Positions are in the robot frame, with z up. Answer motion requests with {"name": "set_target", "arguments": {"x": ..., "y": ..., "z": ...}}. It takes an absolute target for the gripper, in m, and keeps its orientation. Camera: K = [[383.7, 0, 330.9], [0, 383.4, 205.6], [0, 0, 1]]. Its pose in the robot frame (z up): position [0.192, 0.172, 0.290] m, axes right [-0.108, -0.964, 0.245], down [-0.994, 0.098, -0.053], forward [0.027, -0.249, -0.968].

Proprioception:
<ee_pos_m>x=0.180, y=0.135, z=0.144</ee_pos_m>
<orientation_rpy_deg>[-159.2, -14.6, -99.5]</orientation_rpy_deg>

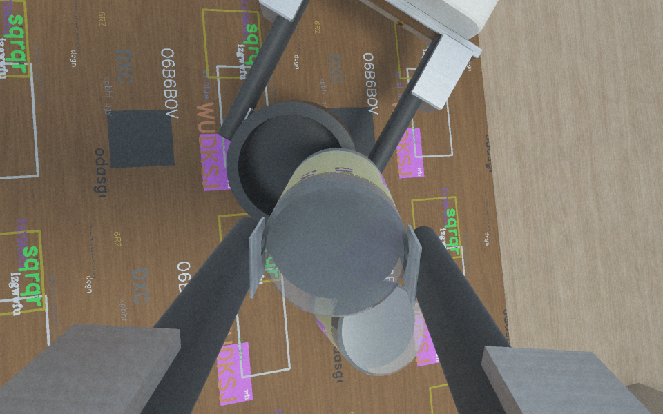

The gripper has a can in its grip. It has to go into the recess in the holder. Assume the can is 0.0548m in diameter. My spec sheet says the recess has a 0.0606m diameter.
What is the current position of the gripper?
x=0.180, y=0.135, z=0.144
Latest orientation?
[-159.2, -14.6, -99.5]
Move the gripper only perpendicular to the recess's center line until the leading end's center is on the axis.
{"name": "set_target", "arguments": {"x": 0.196, "y": 0.159, "z": 0.142}}
